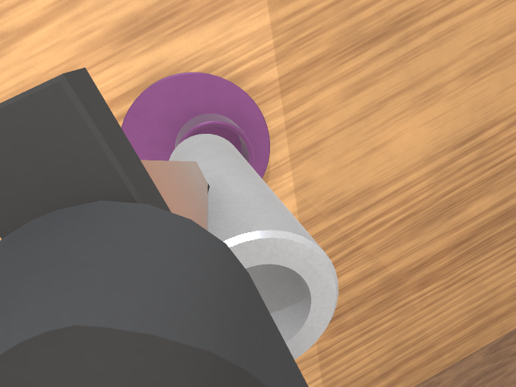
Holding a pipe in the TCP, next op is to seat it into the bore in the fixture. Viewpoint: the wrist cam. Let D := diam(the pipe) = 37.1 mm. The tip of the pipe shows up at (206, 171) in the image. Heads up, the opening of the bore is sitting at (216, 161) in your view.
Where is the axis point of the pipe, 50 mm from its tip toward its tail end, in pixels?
(221, 209)
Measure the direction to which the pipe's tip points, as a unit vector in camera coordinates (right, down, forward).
[-0.24, -0.34, 0.91]
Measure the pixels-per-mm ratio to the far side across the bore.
1.7
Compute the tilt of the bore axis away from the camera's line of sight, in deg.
17°
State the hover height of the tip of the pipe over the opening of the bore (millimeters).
29.9 mm
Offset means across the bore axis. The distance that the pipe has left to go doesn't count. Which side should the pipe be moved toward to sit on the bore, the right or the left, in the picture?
right
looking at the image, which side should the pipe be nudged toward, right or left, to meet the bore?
right
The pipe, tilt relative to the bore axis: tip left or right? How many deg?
left, 1°
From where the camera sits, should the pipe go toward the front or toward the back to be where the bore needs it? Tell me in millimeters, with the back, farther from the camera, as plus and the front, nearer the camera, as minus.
+6.1 mm
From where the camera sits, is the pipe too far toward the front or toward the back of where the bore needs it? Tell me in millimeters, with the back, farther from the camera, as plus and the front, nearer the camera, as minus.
-6.1 mm
